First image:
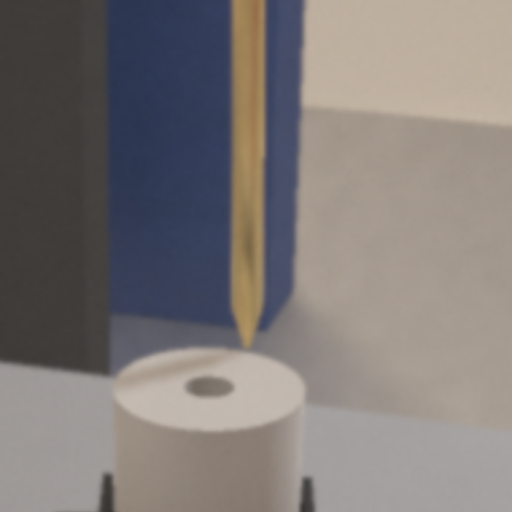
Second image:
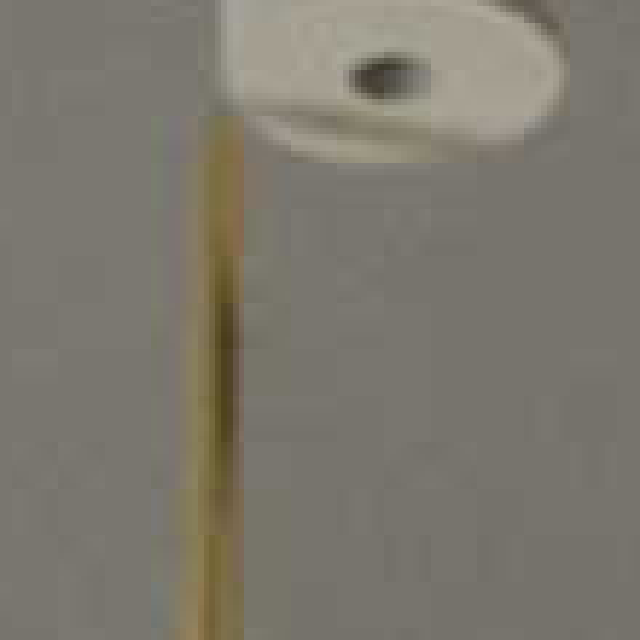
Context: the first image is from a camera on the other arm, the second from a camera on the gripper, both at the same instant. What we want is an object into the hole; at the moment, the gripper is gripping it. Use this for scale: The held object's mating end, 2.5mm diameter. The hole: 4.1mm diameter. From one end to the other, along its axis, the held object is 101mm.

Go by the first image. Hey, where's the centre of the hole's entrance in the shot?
(209, 386)
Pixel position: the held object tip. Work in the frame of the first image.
(246, 348)
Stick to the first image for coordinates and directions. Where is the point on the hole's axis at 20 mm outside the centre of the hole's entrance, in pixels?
(213, 141)
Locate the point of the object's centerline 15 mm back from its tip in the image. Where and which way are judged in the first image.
(247, 176)
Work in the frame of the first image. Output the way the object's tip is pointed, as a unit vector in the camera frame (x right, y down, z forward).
[0.00, 0.92, 0.40]
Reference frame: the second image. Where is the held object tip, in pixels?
(220, 105)
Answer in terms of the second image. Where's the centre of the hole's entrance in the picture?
(393, 79)
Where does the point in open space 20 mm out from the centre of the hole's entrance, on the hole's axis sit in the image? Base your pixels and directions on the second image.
(401, 466)
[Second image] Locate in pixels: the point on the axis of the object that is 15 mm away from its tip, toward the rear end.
(214, 392)
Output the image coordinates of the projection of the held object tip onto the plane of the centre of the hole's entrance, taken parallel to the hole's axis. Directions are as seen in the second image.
(220, 102)
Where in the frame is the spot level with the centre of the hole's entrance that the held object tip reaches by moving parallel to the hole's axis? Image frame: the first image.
(246, 350)
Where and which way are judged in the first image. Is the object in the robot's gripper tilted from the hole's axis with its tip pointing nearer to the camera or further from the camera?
Nearer
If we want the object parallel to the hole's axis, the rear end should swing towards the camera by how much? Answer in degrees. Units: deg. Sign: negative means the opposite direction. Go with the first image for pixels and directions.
2
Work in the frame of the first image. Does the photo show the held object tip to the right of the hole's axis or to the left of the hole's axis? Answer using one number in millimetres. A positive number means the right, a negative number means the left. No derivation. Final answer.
3
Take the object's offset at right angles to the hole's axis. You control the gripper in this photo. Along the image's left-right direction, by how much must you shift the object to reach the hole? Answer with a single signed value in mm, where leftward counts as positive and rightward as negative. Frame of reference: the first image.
+3 mm
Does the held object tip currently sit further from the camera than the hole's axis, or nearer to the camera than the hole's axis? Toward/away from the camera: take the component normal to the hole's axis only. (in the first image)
Further
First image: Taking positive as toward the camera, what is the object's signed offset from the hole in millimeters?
-8 mm
